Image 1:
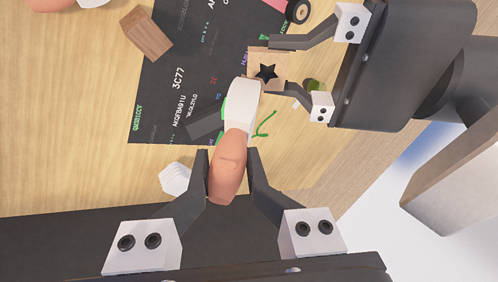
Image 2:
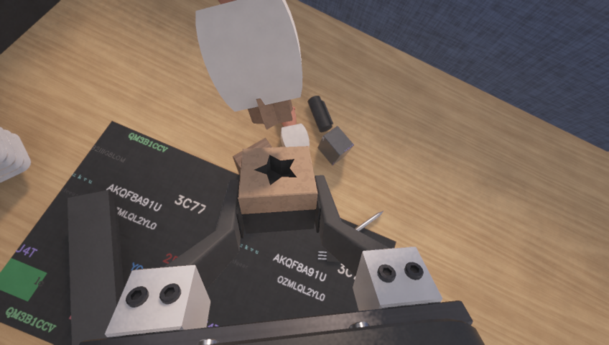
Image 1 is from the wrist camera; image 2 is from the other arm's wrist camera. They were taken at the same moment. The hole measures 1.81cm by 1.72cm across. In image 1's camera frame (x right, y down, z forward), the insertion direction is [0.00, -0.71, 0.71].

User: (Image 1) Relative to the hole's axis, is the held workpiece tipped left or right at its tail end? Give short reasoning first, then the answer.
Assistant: Tip at (249, 83)
50 mm back along its center line: (232, 147)
If it were straight, that would be at (249, 135)
The difference has a component of 19.1 px left
At about 1.91 px/mm, that's 19.1 / 1.91 = 10.0 mm
Its tail end leans asin(10.0 / 50) = 12° that way, so its tip points right
Answer: Left

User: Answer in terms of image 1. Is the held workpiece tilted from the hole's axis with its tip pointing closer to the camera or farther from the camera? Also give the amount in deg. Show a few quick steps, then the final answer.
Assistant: Tip at (249, 83)
50 mm back along its center line: (232, 147)
If it were straight, that would be at (249, 135)
The difference has a component of 13.6 px farther from the camera
At about 1.36 px/mm, that's 13.6 / 1.36 = 10.0 mm
Its tail end leans asin(10.0 / 50) = 12° that way, so its tip points closer to the camera
Answer: 12 deg closer

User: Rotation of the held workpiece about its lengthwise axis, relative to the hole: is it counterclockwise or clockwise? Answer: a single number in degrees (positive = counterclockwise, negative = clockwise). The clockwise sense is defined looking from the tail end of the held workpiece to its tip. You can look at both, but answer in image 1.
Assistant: -4

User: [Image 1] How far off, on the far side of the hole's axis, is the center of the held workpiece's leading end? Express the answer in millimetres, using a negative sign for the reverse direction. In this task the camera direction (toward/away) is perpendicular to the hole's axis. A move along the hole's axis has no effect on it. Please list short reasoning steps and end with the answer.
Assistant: Image 1: tip at (249, 83), hole at (266, 73)
Image 2: tip at (275, 119), hole at (277, 168)
Let g be the gap along the axis, d the offset away from image 1's camera, and s the offset to the right in image 1
s ≈ -12.4 mm
In image 1 it looks 4.8 mm out along the axis: 0.47 g + 0.88 d + 0.07 s = 4.8
In image 2 it looks 19.8 mm out along the axis: 0.72 g - 0.09 d - 0.68 s = 19.8
Solving: g = 15.6 mm, d = -1.9 mm
Answer: -1.9
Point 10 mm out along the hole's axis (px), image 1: (267, 80)
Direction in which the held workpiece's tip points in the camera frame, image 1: [0.18, -0.83, 0.52]
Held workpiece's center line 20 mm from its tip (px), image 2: (259, 68)
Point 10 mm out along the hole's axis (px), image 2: (276, 149)
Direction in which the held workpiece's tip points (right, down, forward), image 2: [0.21, 0.79, 0.57]
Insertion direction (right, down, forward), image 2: [-0.04, 0.71, 0.70]
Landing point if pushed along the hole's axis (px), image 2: (276, 149)
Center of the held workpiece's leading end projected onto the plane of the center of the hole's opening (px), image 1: (249, 72)

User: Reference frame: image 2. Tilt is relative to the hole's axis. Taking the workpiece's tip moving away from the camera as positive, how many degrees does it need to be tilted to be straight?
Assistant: 10°

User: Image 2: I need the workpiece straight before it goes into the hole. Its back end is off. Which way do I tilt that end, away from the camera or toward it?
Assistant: Toward the camera.
